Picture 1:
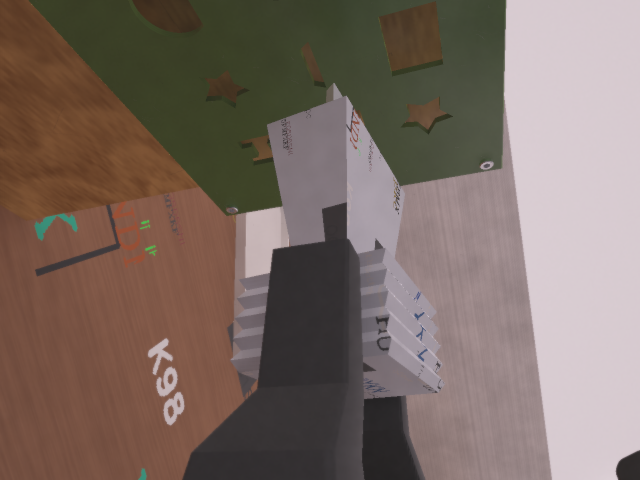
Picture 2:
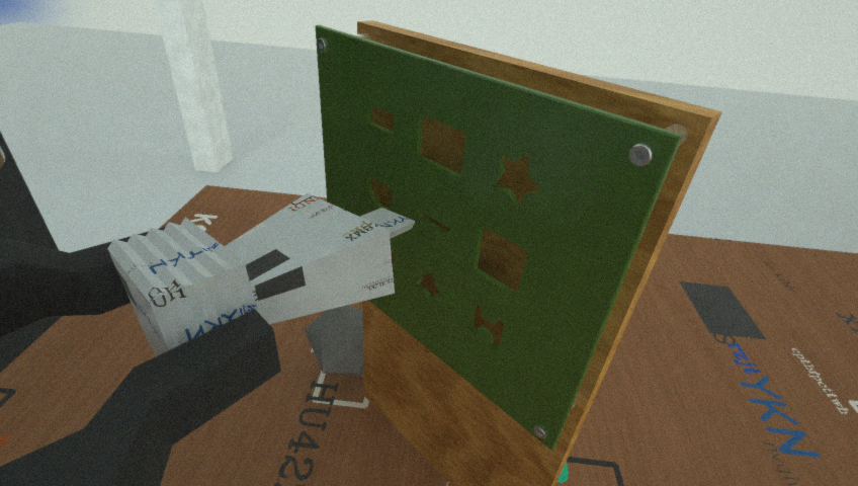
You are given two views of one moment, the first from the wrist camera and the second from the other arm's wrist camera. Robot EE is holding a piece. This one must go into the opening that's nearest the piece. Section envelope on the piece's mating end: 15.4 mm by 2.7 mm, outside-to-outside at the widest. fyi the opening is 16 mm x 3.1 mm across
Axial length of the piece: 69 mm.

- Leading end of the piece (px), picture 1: (341, 104)
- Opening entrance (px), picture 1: (312, 67)
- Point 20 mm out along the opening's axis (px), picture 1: (310, 122)
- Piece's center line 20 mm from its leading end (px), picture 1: (342, 167)
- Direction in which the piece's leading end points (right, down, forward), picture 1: [0.01, -0.87, 0.49]
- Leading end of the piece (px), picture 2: (398, 218)
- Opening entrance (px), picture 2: (432, 222)
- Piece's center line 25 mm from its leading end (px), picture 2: (328, 248)
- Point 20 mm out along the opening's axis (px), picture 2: (386, 244)
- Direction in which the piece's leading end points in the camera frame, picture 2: [0.71, -0.36, 0.61]
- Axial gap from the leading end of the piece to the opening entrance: 15.9 mm
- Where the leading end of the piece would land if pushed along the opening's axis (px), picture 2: (435, 202)
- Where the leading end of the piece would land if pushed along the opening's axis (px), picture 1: (341, 61)

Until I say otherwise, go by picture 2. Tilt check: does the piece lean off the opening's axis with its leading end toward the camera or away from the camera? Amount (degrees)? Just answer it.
0°

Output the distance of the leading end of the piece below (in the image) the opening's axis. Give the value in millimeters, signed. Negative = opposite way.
-5.7

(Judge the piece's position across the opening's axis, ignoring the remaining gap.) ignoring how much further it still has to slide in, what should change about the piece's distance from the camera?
make it farther

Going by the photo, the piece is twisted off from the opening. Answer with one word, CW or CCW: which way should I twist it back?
CW

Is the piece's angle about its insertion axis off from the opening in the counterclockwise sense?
Yes.
